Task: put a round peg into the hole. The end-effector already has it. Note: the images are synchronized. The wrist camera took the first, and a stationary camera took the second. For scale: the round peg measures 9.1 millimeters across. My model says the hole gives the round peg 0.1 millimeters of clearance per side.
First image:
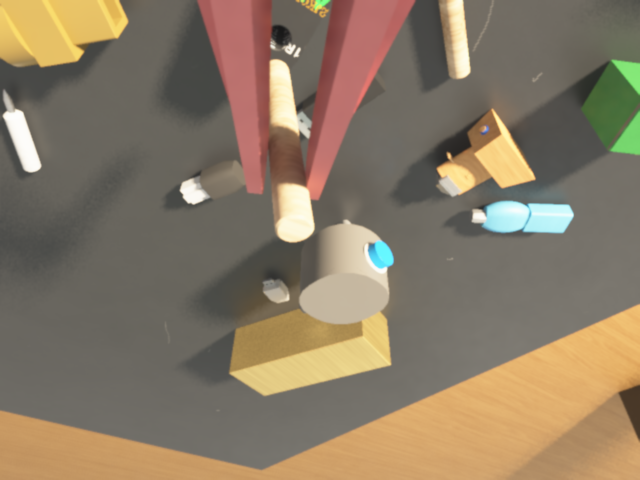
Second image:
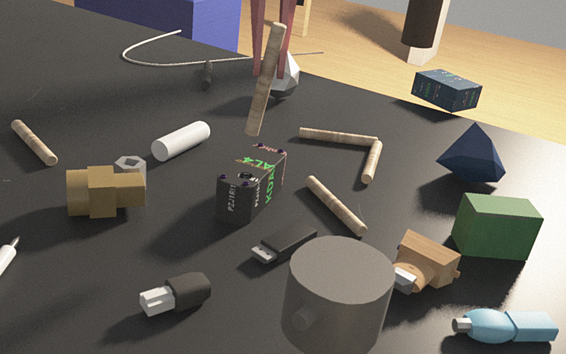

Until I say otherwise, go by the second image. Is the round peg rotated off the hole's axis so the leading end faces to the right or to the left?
Left
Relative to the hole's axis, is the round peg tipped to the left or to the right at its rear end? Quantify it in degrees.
Right, 8°
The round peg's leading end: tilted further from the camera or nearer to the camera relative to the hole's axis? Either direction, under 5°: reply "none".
none
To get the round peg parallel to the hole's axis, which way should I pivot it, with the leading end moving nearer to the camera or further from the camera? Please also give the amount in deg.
Further, 1°
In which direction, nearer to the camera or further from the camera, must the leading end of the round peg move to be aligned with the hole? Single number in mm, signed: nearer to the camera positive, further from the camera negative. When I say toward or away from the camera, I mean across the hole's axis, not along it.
2.3
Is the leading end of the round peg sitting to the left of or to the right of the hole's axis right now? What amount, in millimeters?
Right, 0.9 mm
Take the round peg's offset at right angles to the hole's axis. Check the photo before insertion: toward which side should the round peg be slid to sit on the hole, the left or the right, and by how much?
The left, 0.9 mm
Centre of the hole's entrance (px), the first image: (278, 37)
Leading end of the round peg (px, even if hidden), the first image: (275, 72)
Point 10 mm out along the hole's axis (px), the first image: (276, 50)
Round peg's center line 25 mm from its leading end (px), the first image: (280, 113)
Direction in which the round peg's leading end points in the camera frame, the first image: [-0.12, -0.74, 0.66]
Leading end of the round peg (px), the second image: (251, 134)
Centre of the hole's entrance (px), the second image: (245, 175)
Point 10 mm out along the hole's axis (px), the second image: (246, 162)
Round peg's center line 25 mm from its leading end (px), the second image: (260, 99)
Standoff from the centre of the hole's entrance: 30.0 mm
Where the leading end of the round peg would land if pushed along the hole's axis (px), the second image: (247, 174)
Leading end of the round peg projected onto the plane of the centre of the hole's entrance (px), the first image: (281, 32)
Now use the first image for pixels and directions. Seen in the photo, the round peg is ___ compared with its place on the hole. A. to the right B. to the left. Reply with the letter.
A
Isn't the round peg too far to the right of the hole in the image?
Yes
